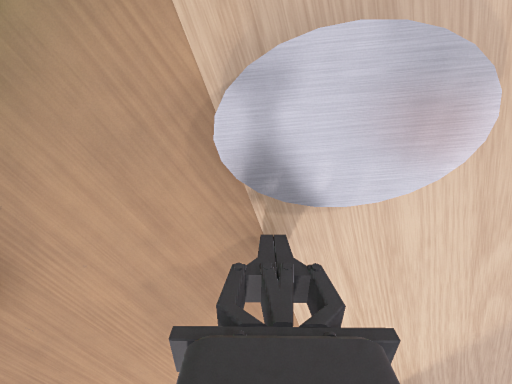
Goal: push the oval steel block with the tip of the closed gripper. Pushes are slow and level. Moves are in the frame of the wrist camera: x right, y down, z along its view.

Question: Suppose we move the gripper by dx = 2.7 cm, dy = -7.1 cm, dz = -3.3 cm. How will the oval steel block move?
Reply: It slides, and turns clockwise by about 5° (seen from above).

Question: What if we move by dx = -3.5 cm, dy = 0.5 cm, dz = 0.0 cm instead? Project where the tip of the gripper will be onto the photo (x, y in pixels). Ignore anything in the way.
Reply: (220, 254)

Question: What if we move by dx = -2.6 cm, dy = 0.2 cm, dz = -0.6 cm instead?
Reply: (232, 252)

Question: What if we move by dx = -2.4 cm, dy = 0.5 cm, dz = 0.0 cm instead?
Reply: (236, 254)

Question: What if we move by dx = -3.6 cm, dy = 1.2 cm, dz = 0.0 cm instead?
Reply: (218, 265)

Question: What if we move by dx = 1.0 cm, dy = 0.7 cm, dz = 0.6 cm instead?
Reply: (286, 254)
